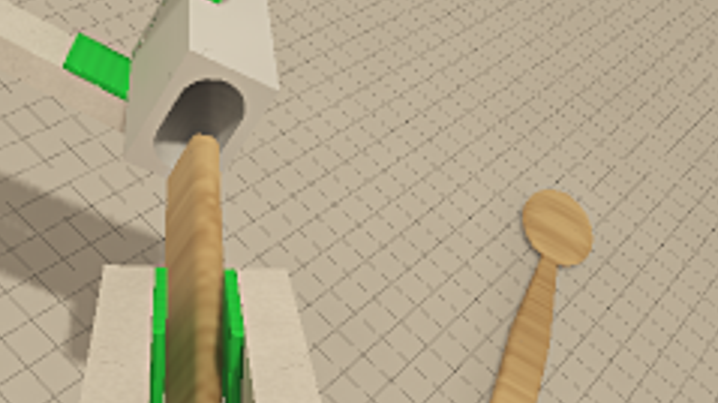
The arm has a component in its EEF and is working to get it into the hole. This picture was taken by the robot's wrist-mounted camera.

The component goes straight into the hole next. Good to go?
Yes. It's lined up and straight, so push it straight in.

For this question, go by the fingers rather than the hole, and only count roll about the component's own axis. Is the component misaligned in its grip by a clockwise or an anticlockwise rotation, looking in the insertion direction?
Clockwise

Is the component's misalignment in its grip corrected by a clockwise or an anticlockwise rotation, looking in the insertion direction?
Anticlockwise
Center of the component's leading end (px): (192, 152)
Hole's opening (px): (199, 126)
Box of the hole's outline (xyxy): [153, 78, 245, 171]
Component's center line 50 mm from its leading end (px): (193, 365)
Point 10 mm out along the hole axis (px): (199, 158)
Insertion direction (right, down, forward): [0.01, -0.58, 0.82]
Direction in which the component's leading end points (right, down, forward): [0.01, -0.58, 0.82]

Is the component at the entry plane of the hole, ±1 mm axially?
No
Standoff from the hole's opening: 9.2 mm
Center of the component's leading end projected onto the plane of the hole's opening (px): (192, 122)
